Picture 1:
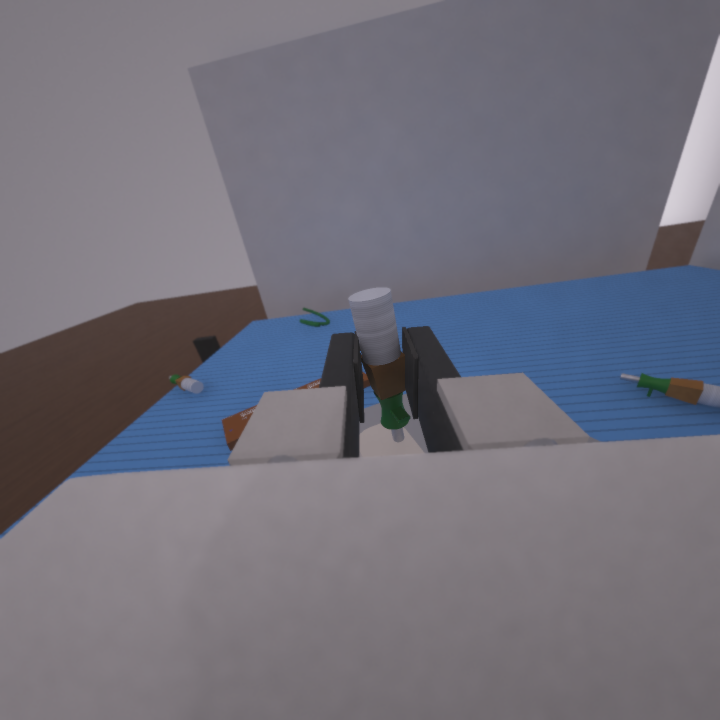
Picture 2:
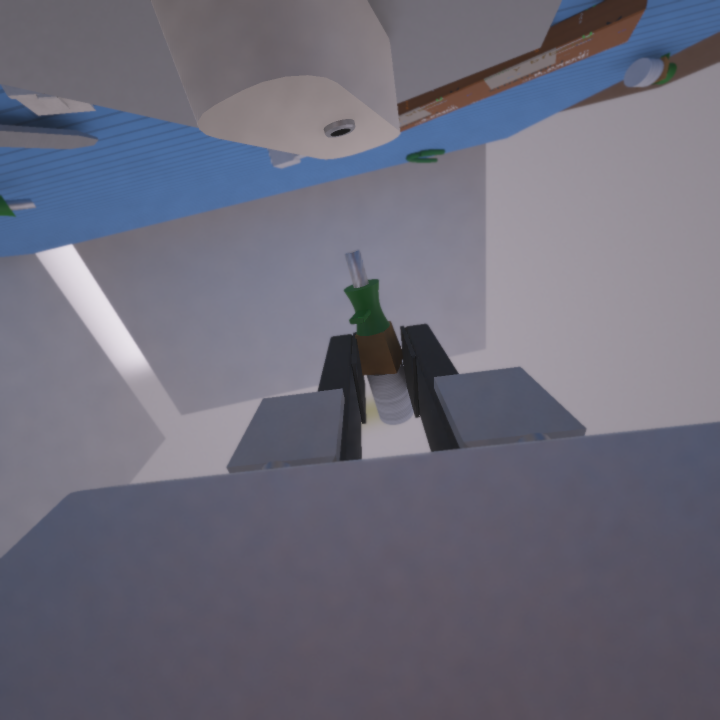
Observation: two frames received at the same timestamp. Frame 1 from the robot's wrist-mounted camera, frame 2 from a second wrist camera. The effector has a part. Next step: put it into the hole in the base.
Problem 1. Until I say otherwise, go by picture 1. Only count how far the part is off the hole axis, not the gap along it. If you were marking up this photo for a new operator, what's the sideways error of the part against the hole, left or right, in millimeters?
Right, 3.5 mm
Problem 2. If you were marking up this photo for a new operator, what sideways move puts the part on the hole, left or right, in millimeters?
Left, 3.5 mm
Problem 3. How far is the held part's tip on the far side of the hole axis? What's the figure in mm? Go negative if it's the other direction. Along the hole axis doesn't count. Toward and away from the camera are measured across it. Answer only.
-4.9
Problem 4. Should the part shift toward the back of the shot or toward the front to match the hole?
Toward the back
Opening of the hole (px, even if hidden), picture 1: (395, 476)
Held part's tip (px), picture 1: (398, 438)
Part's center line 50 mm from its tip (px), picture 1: (376, 332)
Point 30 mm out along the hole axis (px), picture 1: (389, 430)
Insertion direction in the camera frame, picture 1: [0.15, 0.88, 0.46]
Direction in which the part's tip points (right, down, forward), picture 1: [0.21, 0.87, 0.45]
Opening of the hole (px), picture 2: (340, 132)
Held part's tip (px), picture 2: (352, 251)
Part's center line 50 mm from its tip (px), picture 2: (388, 385)
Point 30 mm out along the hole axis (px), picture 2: (362, 248)
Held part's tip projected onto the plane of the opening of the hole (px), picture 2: (326, 130)
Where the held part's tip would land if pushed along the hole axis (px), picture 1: (404, 484)
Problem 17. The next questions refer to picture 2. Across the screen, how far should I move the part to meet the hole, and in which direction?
3.5 mm to the right
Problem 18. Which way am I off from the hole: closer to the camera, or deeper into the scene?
Closer to the camera.
